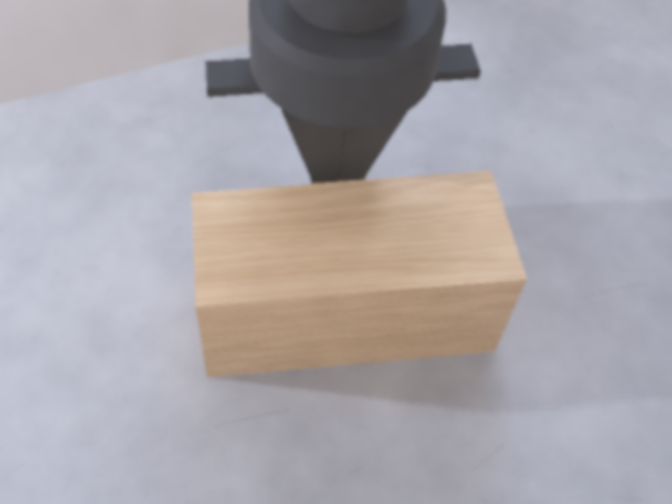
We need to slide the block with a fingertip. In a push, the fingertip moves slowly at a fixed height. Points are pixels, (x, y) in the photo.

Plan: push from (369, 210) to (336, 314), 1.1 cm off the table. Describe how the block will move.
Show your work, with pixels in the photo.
In the photo, it goes mostly down.
The center of mass is at (348, 274). Projected to the push's height, it's at (345, 299).
The push's line passes through the center of mass.
Pushing down, through the center of mass, slides it with almost no turn.
Answer: It slides along with almost no turn.
